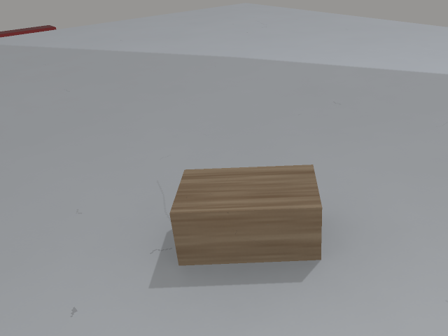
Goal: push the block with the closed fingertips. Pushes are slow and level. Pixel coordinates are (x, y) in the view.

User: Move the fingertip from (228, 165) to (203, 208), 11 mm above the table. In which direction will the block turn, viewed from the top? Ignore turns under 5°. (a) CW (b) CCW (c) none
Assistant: b
